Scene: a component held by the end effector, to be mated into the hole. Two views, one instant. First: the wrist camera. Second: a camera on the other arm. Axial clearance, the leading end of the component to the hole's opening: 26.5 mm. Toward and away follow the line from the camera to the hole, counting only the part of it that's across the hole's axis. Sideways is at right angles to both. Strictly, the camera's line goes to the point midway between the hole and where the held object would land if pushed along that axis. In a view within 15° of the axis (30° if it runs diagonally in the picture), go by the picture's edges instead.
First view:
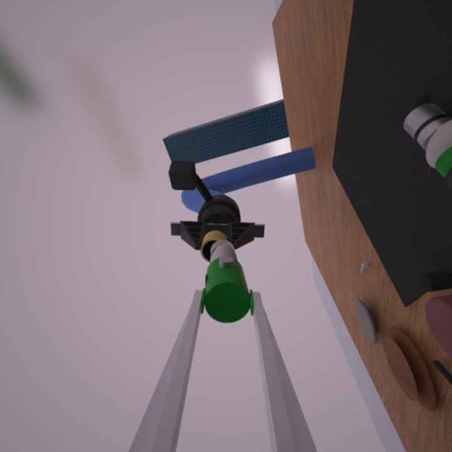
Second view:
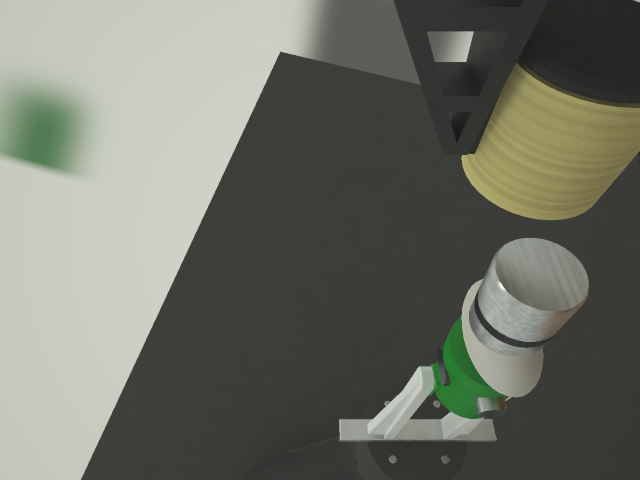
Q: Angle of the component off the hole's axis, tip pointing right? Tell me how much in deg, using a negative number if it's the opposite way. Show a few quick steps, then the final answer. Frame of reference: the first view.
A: Tip at [222, 250]
50 mm back along its center line: [224, 273]
If it were straight, that would be at [220, 275]
The difference has a component of 4.0 px right
At about 1.24 px/mm, that's 4.0 / 1.24 = 3.2 mm
Its back end leans asin(3.2 / 50) = 4° that way, so its tip points left
Answer: -4

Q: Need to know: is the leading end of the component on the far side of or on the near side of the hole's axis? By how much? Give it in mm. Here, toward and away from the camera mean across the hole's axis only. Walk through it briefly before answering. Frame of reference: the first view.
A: The first view: tip at [222, 250], hole at [213, 251]
The second view: tip at [540, 272], hole at [529, 167]
Let g be the gap along the axis, d the offset away from the first view's camera, and s the offset to the right in the first view
s ≈ 9.1 mm
In the first view it looks -1.7 mm out along the axis: 0.41 g + 0.91 d - 0.04 s = -1.7
In the second view it looks 23.0 mm out along the axis: 0.77 g - 0.47 d - 0.42 s = 23.0
Solving: g = 26.6 mm, d = -13.5 mm
Answer: 13.5 mm to the near side

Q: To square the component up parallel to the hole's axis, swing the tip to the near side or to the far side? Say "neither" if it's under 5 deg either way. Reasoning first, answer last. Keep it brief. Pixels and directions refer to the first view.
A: If it were straight, the component would be seen about 24° from end-on
It's seen about 21° from end-on
Its back end leans 24 - 21 = 3° to the near side, so its tip points to the far side
Answer: neither
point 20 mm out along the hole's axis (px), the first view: [212, 258]
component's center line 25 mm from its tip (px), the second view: [512, 315]
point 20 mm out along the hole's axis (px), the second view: [498, 220]
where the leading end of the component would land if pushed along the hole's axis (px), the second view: [596, 208]
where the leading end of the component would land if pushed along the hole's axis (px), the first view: [223, 241]
